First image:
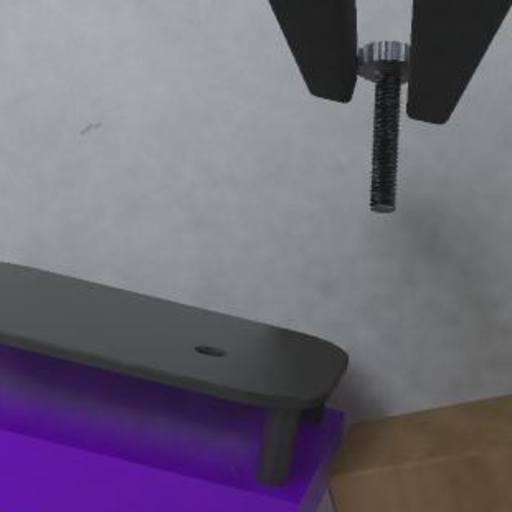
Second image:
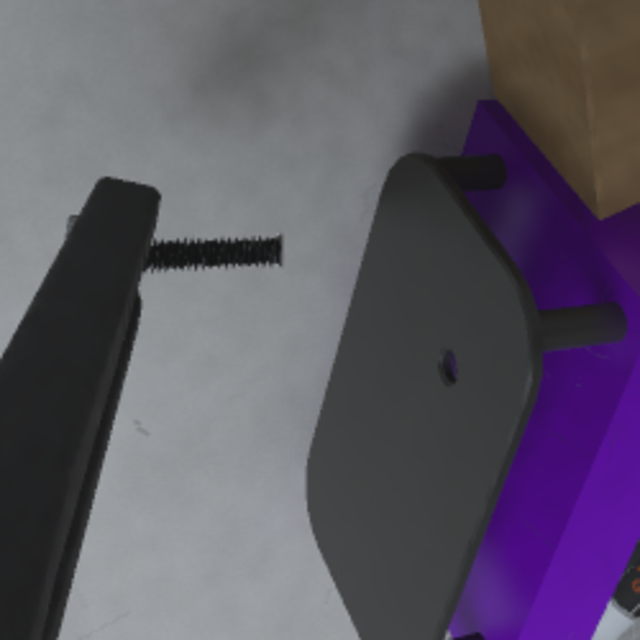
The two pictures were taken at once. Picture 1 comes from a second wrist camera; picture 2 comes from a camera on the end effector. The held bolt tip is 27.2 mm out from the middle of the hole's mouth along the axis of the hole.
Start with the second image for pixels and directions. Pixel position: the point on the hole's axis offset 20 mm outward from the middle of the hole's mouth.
[305, 385]

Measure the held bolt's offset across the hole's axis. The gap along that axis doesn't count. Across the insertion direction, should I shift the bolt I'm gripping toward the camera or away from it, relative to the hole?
I should shift it away from the camera.

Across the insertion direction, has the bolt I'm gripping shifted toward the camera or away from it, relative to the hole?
It has shifted toward the camera.

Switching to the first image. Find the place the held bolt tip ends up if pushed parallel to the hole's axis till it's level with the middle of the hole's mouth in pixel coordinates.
[344, 383]

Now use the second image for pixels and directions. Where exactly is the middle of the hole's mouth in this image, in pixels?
[447, 366]

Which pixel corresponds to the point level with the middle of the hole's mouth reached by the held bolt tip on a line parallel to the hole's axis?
[491, 233]

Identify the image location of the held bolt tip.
[282, 250]

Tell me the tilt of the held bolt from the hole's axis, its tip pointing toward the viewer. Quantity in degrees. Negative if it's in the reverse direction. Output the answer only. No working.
20.6

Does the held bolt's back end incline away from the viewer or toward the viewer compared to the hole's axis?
Away

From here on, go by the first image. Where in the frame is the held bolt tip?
[382, 210]

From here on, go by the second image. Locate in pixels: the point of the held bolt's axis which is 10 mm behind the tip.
[192, 254]

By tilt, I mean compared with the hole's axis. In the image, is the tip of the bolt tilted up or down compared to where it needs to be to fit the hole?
down

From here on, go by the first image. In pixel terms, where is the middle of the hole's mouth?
[211, 351]

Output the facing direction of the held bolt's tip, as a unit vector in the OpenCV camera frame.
[-0.04, 1.00, -0.03]

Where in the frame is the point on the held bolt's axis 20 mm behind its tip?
[388, 76]

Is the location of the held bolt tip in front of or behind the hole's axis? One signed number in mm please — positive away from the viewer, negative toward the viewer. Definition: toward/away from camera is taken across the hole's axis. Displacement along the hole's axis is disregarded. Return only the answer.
-3.4

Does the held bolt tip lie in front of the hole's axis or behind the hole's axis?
In front
